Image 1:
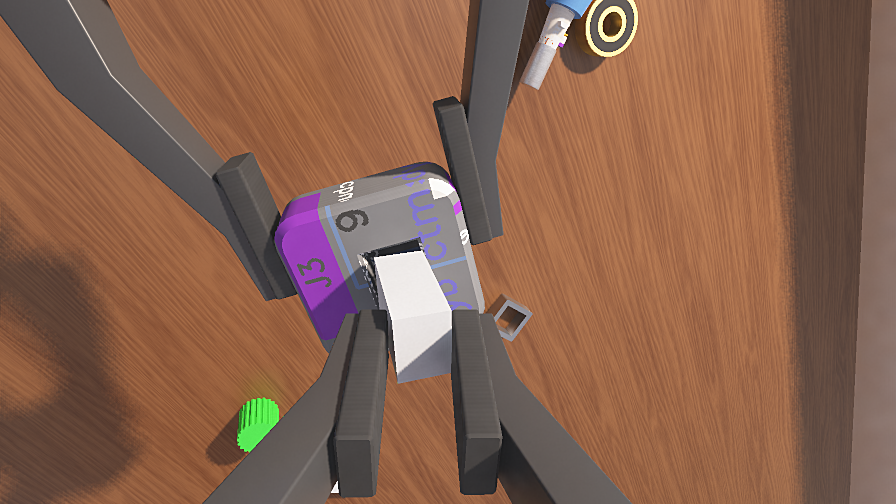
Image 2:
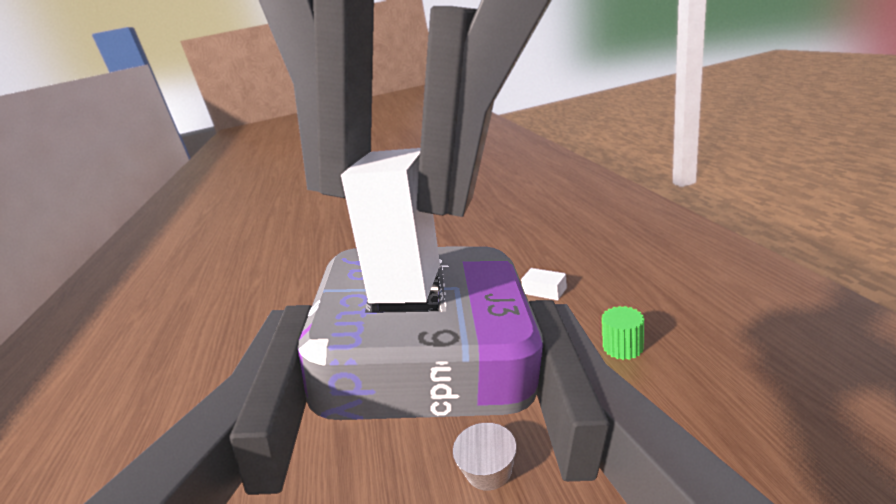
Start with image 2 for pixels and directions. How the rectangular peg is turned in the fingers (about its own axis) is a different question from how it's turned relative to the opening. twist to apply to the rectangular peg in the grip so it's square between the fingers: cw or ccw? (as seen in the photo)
cw
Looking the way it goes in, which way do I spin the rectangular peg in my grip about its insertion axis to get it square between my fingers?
Clockwise
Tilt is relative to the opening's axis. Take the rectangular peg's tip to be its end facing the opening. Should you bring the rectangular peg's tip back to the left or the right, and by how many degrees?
The left, 7.1°
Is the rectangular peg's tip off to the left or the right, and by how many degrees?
The right, 7.1°
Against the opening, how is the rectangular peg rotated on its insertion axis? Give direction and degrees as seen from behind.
Clockwise 12.3°
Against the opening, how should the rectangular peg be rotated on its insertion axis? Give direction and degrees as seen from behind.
Anticlockwise 12.3°
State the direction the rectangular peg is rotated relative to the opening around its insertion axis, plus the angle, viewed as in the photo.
clockwise, 12.3°
